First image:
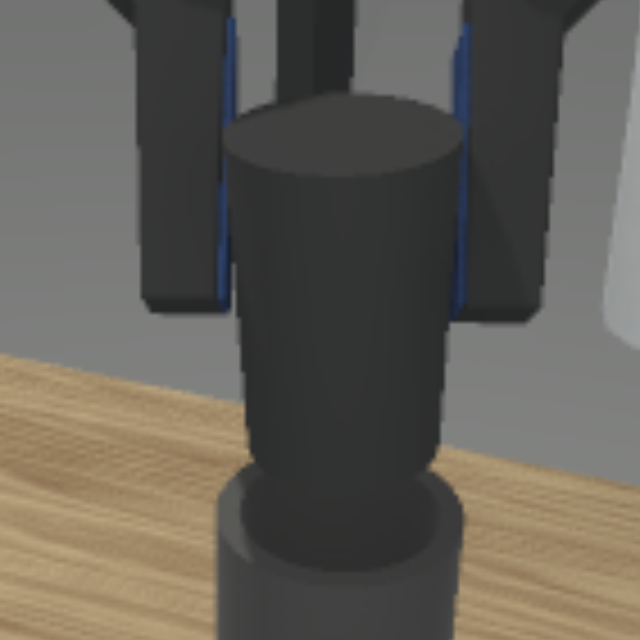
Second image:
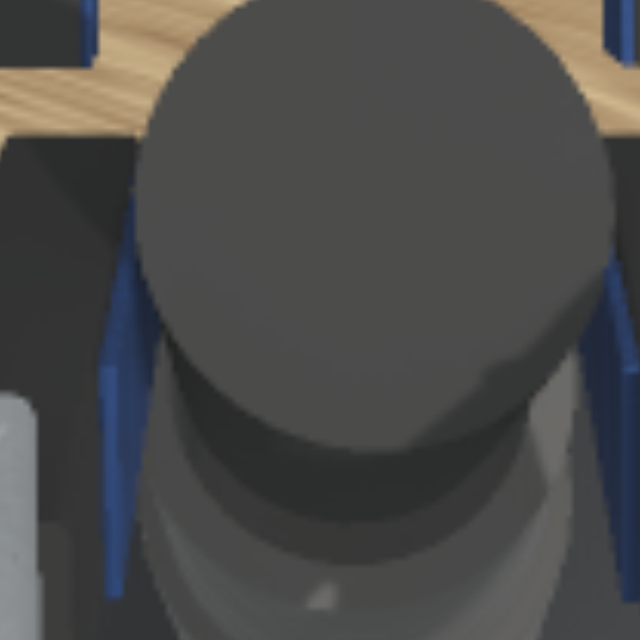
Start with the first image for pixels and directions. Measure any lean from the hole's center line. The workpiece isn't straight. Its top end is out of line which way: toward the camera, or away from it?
away

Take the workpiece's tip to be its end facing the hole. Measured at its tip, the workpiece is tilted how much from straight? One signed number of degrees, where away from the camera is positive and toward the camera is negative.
-2°

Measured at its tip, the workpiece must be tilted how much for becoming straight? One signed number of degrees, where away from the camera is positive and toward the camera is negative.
+2°

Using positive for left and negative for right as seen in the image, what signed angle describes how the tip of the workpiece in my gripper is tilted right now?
-3°
